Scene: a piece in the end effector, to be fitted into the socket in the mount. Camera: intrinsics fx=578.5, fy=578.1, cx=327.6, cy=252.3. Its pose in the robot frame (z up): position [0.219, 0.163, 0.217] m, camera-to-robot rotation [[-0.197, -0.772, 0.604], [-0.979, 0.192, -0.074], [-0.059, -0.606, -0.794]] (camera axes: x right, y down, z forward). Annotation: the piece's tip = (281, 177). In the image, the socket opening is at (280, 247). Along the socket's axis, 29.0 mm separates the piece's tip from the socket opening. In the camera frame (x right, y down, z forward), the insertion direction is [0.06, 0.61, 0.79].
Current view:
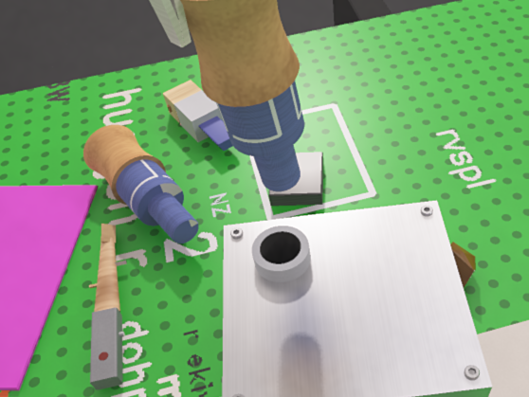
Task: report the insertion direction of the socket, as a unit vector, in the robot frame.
[0.00, 0.00, -1.00]

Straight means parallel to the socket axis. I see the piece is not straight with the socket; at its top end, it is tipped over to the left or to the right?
It is tipped to the left.

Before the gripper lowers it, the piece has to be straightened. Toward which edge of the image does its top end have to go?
Right

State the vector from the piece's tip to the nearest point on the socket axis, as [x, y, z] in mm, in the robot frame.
[-7.6, 5.2, 0.0]

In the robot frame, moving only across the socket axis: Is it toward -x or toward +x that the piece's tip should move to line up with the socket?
-x

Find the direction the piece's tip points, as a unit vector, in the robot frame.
[0.02, -0.08, -1.00]

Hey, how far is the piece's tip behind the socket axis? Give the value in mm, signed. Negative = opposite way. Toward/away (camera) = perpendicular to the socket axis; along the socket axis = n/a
7.7

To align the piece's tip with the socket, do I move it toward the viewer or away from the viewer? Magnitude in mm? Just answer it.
Toward, 7.7 mm

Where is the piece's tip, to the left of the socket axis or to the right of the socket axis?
Right

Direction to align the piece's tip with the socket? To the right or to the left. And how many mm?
Left, 5.1 mm

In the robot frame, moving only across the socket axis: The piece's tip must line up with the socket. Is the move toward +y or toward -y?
+y

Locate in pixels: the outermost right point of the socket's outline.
(300, 243)

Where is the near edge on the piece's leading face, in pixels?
(284, 191)

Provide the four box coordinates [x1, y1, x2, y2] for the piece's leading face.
[263, 163, 300, 191]

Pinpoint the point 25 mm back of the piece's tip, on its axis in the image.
(265, 124)

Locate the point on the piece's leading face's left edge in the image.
(263, 181)

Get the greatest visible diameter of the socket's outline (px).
42 px

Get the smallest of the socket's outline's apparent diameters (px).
32 px

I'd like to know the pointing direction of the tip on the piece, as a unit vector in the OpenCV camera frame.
[0.14, 0.57, 0.81]

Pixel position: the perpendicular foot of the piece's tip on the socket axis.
(269, 195)

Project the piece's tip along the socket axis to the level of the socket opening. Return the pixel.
(290, 229)
